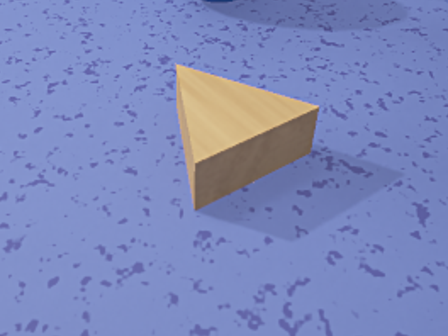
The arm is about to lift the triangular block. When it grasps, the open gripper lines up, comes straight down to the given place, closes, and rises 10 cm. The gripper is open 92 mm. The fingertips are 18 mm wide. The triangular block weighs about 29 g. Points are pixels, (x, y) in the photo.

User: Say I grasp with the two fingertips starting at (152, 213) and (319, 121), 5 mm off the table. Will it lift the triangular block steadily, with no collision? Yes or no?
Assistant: Yes
